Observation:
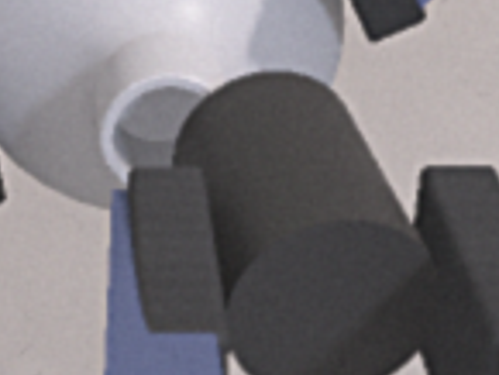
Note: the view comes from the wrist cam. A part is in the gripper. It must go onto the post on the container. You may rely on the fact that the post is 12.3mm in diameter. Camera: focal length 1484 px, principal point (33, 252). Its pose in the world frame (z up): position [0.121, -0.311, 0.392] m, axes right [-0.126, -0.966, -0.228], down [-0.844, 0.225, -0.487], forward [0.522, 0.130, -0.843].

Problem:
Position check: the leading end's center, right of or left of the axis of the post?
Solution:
Right

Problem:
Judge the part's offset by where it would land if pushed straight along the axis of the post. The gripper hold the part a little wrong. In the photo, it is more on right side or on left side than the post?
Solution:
Right side

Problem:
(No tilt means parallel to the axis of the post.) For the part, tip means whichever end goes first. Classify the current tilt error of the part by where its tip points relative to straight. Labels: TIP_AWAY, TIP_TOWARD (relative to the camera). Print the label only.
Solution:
TIP_TOWARD

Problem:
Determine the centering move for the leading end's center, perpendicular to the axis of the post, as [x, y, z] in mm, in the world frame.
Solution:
[1.5, 8.0, 2.7]

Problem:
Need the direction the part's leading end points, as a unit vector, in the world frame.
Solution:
[0.90, 0.07, -0.42]

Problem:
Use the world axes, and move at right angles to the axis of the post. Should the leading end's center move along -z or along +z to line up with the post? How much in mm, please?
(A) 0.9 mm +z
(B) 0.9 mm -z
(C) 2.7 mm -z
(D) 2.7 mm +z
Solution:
D

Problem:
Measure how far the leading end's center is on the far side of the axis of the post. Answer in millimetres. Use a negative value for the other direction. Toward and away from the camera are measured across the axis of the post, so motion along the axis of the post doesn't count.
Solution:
3.2

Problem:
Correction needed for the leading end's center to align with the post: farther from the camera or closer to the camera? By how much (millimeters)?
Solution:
Closer, 3.2 mm

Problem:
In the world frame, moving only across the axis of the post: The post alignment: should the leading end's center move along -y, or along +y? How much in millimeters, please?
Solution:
+y, 8.0 mm

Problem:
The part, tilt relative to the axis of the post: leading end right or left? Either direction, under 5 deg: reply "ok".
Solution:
ok

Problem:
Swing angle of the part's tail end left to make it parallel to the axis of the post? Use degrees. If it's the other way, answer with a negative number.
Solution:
4
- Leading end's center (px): (263, 152)
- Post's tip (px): (168, 138)
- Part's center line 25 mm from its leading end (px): (333, 313)
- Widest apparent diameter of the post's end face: 136 px
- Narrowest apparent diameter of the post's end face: 122 px
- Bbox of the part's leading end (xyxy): [172, 68, 354, 229]
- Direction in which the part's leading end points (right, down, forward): [-0.08, -0.54, 0.84]
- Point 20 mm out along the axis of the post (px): (187, 247)
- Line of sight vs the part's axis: 32 deg
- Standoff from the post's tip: 1.0 mm
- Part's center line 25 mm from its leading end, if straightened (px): (307, 297)
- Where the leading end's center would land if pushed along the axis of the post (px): (262, 147)
